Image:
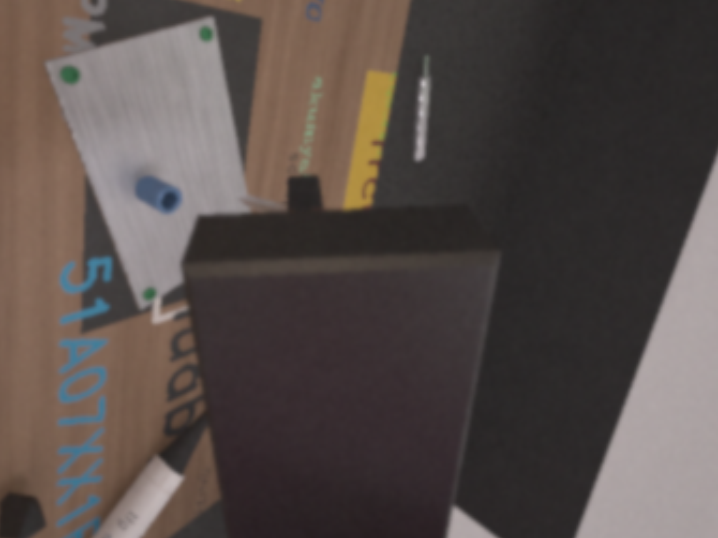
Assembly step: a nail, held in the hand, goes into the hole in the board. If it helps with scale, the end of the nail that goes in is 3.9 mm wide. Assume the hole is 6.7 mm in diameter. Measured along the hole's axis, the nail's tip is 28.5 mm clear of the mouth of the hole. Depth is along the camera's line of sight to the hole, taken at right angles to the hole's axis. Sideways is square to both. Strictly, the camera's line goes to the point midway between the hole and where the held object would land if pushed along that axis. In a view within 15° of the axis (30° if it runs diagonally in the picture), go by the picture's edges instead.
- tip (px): (236, 197)
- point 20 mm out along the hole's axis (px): (203, 218)
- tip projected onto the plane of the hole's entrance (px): (186, 175)
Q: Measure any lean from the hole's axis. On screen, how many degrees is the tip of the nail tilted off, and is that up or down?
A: 6°, down
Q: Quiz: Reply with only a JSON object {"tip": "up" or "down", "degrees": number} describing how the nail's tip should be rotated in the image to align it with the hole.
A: {"tip": "up", "degrees": 6}
